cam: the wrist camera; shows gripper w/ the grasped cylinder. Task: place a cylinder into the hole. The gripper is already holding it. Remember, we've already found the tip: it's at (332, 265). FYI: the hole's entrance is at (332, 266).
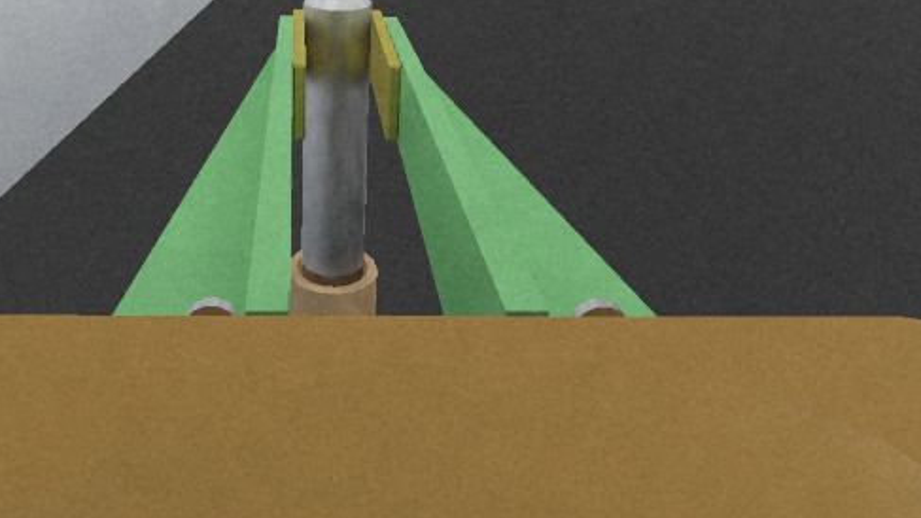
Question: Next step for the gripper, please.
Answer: It's lined up and straight, so push it straight in.
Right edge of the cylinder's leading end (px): (355, 266)
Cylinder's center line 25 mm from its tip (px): (334, 176)
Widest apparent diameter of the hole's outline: 62 px
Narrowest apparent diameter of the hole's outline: 35 px
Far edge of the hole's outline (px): (332, 249)
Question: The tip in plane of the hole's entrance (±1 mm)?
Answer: Yes
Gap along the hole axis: 0.2 mm
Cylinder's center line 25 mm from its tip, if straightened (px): (334, 176)
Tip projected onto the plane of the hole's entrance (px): (332, 266)
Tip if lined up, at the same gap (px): (332, 265)
